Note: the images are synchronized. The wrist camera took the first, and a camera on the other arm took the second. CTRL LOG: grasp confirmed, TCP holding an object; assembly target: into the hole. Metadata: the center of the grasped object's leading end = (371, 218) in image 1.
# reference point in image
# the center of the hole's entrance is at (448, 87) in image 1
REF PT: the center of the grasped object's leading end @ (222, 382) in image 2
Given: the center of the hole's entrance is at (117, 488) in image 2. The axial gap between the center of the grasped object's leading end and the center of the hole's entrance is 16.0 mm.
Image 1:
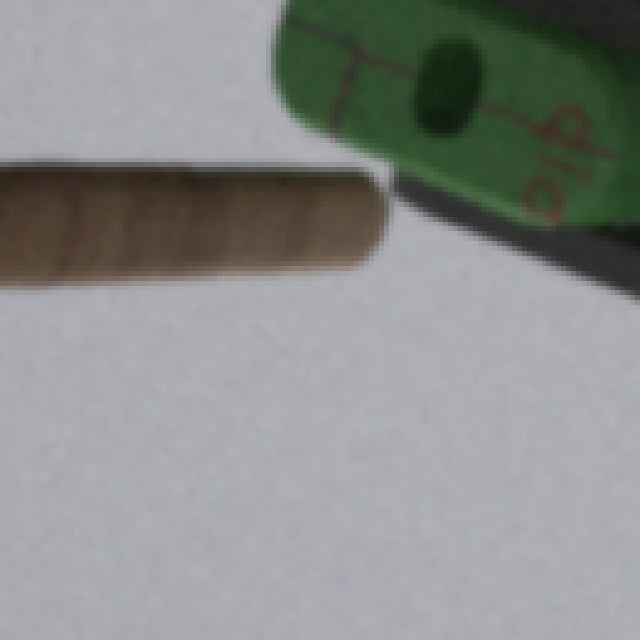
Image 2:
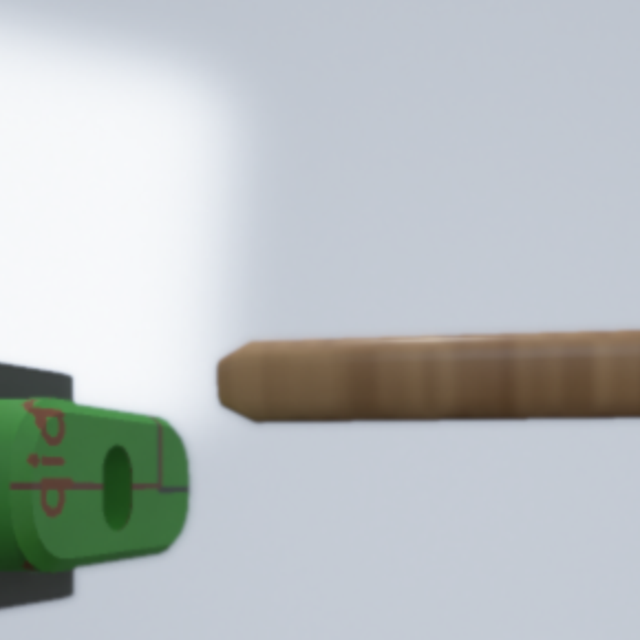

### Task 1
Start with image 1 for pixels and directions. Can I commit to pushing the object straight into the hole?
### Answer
Not yet. Roll the object 8° clockwise, as seen from its back end. Shift the object 13.4 mm up in the image and 0.7 mm away from the camera. Then slide it straight in.
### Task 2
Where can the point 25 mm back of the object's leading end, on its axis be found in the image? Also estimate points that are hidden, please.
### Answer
(223, 221)
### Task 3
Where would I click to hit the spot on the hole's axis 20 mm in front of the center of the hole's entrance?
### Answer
(348, 78)
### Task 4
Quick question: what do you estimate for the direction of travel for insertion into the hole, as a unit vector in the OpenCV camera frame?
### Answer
[0.40, 0.00, 0.92]
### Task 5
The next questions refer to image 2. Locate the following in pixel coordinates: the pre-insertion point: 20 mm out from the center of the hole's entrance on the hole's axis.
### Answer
(268, 488)
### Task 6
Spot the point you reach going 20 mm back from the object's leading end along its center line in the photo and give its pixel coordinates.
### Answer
(386, 379)
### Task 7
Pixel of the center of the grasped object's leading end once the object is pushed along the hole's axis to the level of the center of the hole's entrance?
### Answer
(97, 385)
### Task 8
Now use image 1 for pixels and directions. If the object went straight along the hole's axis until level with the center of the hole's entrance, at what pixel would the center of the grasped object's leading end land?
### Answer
(449, 216)
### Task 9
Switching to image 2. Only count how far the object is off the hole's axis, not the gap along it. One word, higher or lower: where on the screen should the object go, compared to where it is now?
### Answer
lower
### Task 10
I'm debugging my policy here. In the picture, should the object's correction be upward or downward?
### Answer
Downward
